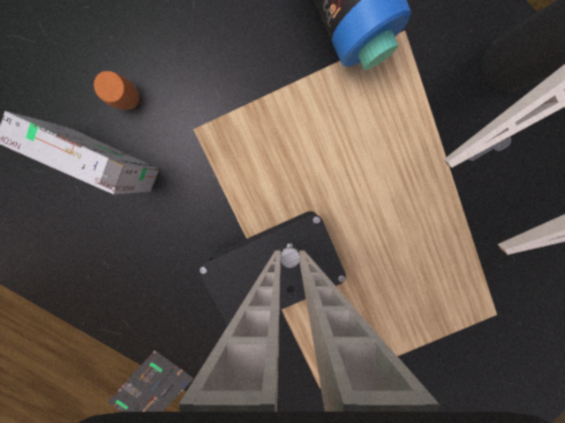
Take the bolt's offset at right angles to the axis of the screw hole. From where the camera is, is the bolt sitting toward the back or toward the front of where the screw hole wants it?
front

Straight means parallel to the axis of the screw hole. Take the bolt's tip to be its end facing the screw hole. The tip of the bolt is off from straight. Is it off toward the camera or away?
away

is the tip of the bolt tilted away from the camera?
yes

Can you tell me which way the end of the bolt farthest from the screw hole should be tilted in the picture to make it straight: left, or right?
Right

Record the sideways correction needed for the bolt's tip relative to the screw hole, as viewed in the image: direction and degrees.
Left, 3°

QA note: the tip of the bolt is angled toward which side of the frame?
Right
